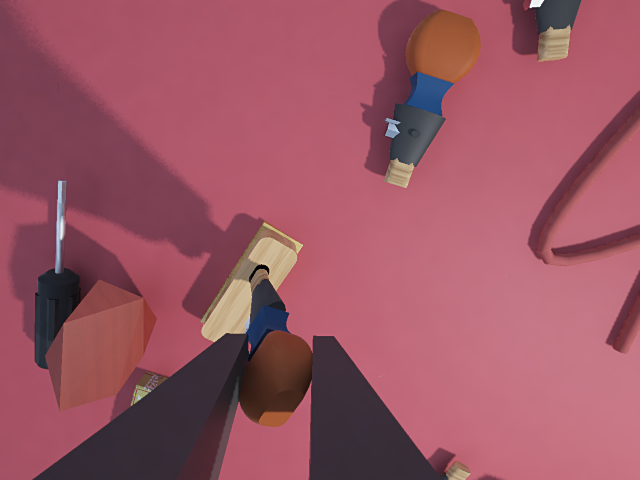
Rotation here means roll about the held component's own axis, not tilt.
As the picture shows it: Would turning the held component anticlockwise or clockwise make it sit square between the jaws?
anticlockwise

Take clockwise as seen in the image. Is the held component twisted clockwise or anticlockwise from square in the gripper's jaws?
clockwise

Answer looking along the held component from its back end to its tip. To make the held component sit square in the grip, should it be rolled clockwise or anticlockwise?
anticlockwise

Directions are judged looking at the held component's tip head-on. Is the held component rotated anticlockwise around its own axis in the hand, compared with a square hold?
yes
